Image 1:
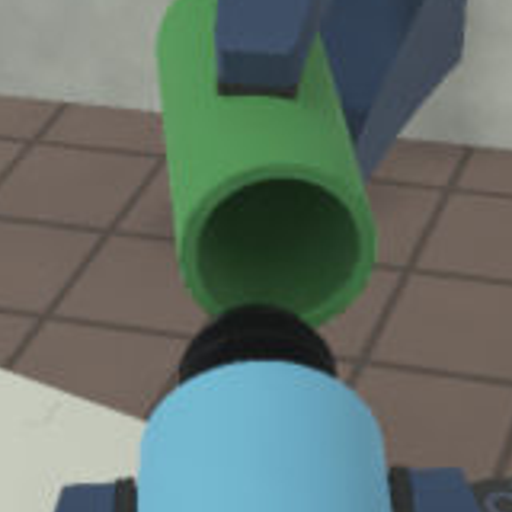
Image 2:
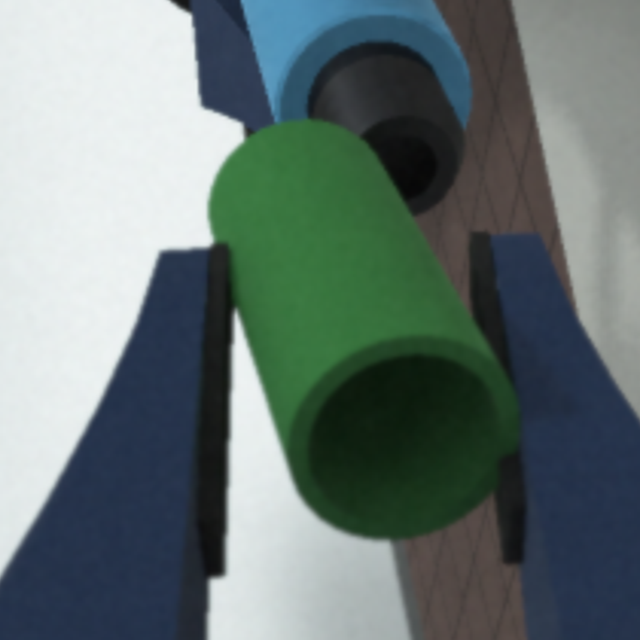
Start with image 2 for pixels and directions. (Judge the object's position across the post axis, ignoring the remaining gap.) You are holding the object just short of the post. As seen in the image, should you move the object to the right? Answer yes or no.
Yes
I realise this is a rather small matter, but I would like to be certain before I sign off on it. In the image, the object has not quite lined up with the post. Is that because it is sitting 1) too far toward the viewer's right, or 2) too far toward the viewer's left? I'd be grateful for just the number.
2
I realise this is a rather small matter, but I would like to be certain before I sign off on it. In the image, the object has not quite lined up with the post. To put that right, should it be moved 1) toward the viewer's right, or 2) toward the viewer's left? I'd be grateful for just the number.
1
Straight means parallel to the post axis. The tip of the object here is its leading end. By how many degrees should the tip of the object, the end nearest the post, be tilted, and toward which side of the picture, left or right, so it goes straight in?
4° to the right
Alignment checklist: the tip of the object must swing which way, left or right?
right
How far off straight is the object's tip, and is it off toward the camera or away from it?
3°, away from the camera
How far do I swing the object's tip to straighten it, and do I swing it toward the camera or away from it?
3°, toward the camera
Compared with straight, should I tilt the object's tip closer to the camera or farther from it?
Closer to the camera.
